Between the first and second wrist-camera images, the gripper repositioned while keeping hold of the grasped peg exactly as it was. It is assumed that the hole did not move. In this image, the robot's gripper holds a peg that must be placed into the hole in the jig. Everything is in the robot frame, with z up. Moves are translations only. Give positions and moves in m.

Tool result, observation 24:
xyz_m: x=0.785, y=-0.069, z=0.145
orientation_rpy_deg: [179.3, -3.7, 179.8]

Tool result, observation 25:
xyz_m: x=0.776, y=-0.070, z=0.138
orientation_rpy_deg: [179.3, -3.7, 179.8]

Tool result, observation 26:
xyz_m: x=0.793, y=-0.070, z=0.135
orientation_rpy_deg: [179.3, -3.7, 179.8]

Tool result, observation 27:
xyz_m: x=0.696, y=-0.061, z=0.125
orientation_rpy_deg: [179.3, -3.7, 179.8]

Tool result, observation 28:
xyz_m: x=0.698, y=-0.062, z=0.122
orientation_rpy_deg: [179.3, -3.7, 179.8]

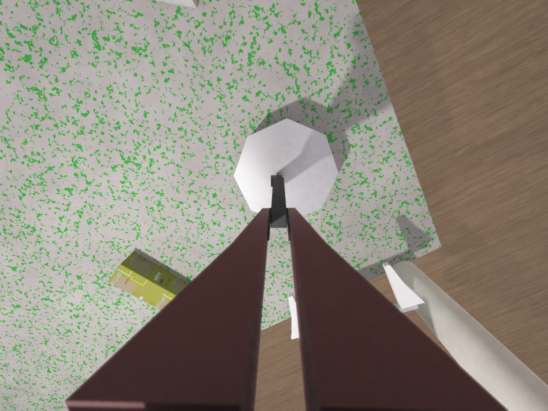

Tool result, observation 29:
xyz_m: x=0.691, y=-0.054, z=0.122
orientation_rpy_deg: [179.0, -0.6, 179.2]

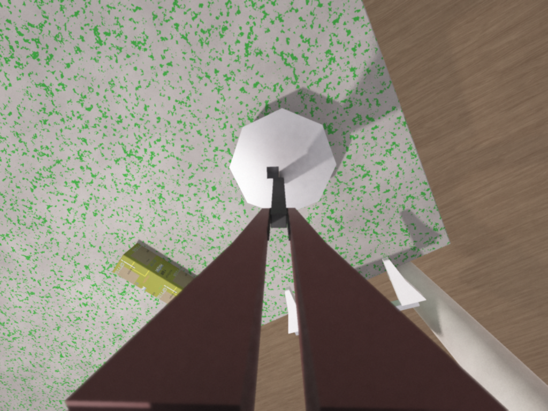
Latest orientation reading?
[179.0, -0.6, 179.2]
